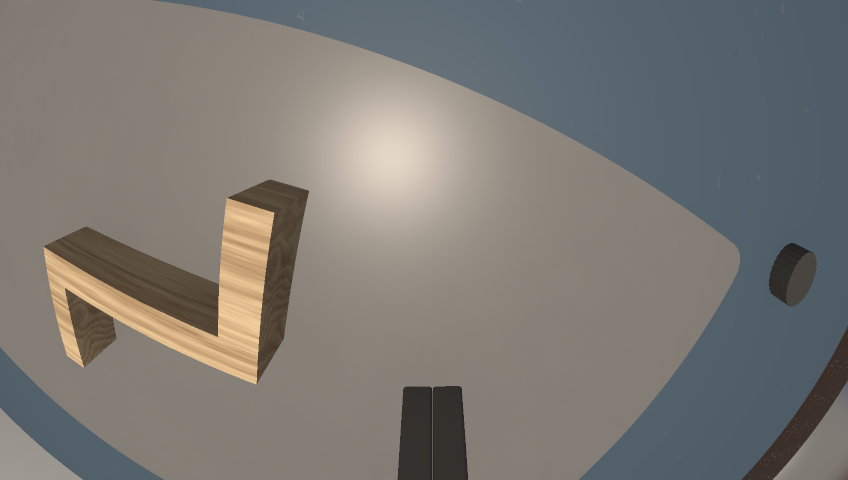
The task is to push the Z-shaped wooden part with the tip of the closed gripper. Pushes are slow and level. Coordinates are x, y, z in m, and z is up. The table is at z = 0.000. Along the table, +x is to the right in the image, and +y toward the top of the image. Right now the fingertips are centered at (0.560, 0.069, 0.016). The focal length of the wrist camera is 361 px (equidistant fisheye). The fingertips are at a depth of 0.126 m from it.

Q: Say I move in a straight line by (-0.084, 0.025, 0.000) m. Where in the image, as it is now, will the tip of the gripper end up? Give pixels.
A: (212, 328)

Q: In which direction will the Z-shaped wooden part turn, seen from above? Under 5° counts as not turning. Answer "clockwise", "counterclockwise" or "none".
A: none
